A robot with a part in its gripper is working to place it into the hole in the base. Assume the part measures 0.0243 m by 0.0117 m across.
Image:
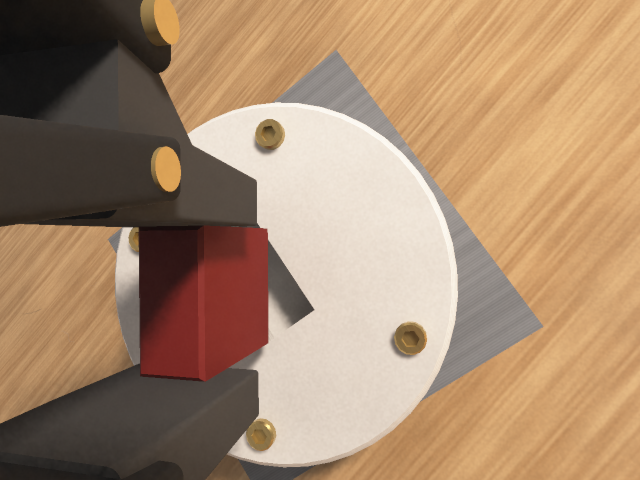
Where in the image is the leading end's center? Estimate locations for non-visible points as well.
[244, 284]
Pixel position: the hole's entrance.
[249, 275]
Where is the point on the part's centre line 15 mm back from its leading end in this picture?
[210, 293]
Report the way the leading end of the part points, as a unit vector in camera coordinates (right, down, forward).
[0.26, -0.01, 0.97]
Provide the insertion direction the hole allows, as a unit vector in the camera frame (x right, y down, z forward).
[0.26, 0.01, 0.97]
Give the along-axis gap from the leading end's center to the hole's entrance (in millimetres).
4.2
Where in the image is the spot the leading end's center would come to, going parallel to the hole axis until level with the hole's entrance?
[251, 283]
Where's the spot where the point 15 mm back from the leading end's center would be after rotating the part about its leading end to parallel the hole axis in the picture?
[210, 291]
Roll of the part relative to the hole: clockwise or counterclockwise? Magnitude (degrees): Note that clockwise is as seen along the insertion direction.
35° clockwise
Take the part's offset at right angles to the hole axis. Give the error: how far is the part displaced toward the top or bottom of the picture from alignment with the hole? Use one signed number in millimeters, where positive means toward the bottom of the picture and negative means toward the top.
+1.8 mm
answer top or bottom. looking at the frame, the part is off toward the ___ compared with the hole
bottom
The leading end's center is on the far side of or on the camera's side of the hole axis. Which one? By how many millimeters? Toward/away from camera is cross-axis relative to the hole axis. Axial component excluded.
0.2 mm to the camera's side
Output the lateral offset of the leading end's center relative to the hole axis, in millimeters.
1.8
